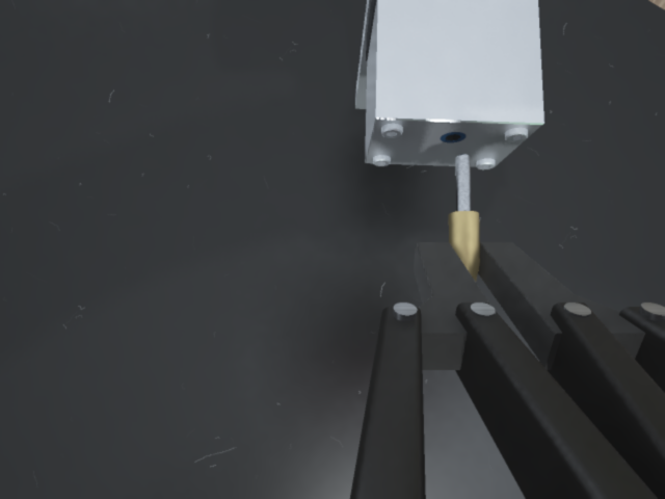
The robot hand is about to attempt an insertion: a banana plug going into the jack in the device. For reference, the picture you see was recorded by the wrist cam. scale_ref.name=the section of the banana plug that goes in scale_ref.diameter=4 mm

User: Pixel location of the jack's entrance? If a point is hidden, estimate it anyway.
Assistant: (453, 137)
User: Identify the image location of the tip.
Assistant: (462, 155)
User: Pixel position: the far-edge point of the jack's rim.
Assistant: (453, 140)
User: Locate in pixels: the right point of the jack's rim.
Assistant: (460, 136)
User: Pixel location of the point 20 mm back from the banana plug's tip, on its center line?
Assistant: (463, 221)
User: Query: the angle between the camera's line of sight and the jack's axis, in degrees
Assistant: 66 deg
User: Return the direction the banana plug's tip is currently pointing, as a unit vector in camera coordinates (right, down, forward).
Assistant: [0.04, -0.99, 0.15]
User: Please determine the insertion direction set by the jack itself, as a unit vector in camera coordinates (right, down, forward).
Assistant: [0.04, -0.99, 0.15]
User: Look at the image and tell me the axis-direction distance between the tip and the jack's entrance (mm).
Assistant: 7.6 mm
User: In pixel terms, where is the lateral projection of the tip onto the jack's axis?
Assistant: (453, 160)
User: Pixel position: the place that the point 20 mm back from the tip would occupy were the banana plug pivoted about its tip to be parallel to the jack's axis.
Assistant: (463, 221)
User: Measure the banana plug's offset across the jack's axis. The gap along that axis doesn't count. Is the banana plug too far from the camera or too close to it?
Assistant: Too close to the camera, by 3.3 mm.
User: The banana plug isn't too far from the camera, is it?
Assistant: No, it isn't.
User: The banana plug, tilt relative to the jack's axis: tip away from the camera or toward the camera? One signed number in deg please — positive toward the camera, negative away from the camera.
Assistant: 0
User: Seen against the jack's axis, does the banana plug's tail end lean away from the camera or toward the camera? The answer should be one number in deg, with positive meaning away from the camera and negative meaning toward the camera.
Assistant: 0
